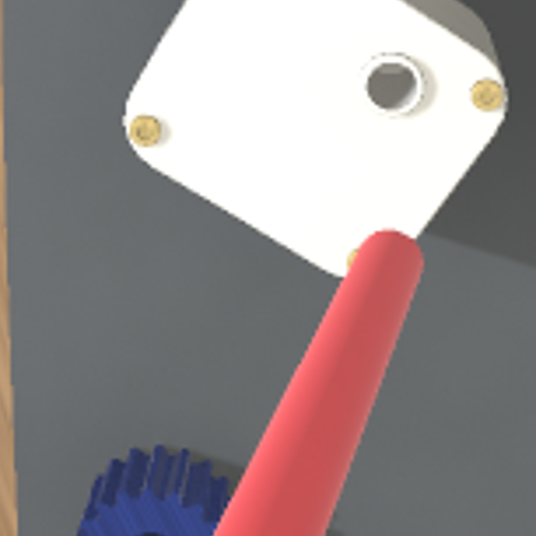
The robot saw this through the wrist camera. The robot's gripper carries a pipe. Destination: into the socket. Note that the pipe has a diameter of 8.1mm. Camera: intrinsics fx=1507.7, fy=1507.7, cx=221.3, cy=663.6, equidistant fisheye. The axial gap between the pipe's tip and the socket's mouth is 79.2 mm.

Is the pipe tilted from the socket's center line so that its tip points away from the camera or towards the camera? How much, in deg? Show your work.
Tip at [390, 261]
50 mm back along its center line: [317, 427]
If it were straight, that would be at [392, 462]
The difference has a component of 32.6 px towards the camera
At about 9.52 px/mm, that's 32.6 / 9.52 = 3.4 mm
Its back end leans asin(3.4 / 50) = 4° that way, so its tip points away from the camera
=> away, 4°

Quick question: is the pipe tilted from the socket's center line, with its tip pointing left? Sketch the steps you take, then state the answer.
Tip at [390, 261]
50 mm back along its center line: [317, 427]
If it were straight, that would be at [392, 462]
The difference has a component of 74.6 px left
At about 10.87 px/mm, that's 74.6 / 10.87 = 6.9 mm
Its back end leans asin(6.9 / 50) = 8° that way, so its tip points right
=> no

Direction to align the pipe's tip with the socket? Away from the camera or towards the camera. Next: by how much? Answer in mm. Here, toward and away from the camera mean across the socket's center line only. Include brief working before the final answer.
Tip at [390, 261], socket at [391, 86]
Gap along the axis ≈ 79.2 mm
Pushed straight in, it lands at [386, 90]
Its miss has a component of 3.6 px away from the camera
Scale that way ≈ 5.61 px/mm
Offset = 3.6 / 5.61 = 0.6 mm
=> towards, 0.6 mm
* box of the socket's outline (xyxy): [366, 62, 417, 110]
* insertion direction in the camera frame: [0.09, -0.60, 0.79]
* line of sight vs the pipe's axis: 19°
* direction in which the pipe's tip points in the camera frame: [0.23, -0.54, 0.81]
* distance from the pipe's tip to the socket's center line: 1.2 mm
